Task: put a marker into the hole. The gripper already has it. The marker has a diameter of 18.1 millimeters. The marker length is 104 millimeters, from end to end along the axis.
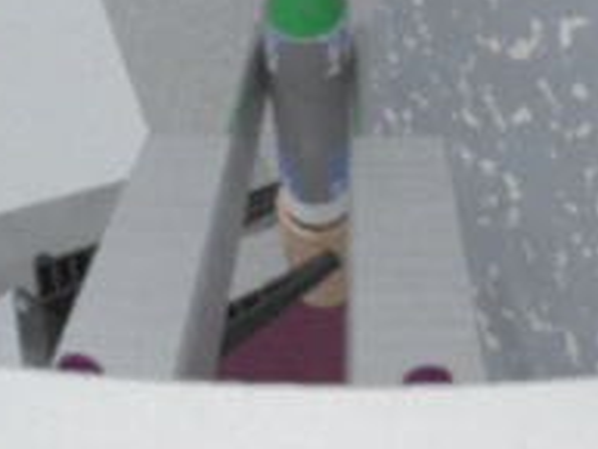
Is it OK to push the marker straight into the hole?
No. Shift the marker 15 mm away from the camera. Then slide it straight in.
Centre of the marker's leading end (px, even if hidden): (317, 196)
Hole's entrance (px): (319, 200)
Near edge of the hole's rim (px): (321, 229)
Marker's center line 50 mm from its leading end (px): (309, 78)
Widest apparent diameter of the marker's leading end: 60 px
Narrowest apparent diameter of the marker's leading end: 51 px
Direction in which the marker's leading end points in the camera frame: [0.00, 0.67, 0.74]
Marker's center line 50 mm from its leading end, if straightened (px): (309, 78)
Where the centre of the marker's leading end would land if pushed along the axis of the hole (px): (321, 244)
